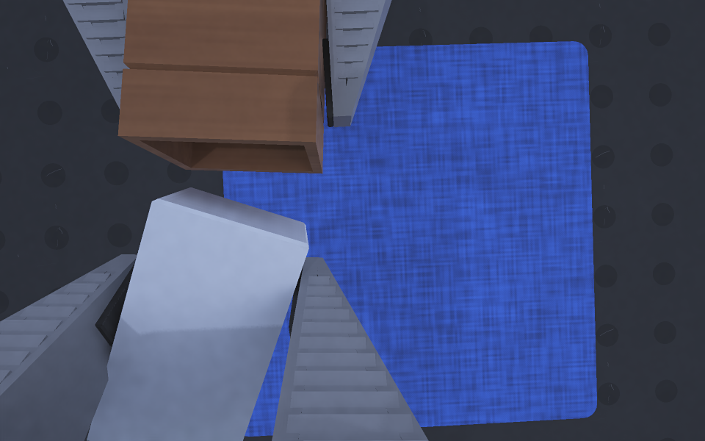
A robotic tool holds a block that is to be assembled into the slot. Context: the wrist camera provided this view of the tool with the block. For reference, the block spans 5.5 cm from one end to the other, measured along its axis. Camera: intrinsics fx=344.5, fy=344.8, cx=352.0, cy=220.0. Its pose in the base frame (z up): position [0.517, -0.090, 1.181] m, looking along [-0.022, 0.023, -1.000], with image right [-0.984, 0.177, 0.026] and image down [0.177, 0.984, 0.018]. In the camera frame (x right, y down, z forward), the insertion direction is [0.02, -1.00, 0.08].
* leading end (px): [243, 212]
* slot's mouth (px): [239, 158]
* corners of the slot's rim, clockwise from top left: [138, 140], [304, 145], [312, 171], [191, 168]
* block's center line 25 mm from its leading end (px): [213, 309]
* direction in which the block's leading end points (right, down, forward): [0.33, -0.93, -0.13]
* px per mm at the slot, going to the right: 4.4
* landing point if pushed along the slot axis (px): [246, 157]
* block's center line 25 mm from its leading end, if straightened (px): [238, 322]
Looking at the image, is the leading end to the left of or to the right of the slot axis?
right
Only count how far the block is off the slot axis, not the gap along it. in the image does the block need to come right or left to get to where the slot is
left
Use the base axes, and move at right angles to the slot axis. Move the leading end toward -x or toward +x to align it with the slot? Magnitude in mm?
1.8 mm +x
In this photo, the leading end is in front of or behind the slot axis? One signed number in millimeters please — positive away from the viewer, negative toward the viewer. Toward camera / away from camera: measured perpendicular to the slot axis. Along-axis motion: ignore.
-1.5
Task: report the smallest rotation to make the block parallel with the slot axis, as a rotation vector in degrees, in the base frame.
[12, -4, 18]
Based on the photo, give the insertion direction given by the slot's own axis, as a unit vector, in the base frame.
[-0.20, -0.98, -0.09]
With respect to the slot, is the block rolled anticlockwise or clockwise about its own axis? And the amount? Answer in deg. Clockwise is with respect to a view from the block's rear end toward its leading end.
10° clockwise
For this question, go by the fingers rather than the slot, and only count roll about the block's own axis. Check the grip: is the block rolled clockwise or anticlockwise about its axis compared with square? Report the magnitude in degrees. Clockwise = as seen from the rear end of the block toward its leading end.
8° clockwise
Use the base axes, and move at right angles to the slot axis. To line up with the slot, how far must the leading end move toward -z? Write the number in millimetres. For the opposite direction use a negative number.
+1.0
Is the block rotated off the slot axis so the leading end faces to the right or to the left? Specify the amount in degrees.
14° right
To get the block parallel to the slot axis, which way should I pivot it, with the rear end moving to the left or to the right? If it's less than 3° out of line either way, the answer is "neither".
right
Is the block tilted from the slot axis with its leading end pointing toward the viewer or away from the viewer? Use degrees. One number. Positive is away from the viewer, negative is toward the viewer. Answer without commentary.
-17
